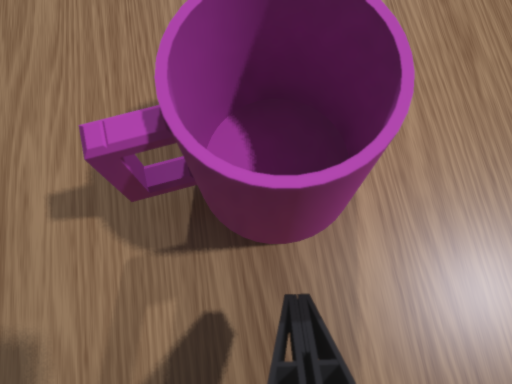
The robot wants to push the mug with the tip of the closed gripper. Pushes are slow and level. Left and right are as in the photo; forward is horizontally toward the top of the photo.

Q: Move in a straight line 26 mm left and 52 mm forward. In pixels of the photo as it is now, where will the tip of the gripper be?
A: [219, 157]

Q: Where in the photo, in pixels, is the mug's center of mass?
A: [263, 138]

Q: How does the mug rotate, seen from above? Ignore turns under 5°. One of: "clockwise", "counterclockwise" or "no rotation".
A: clockwise
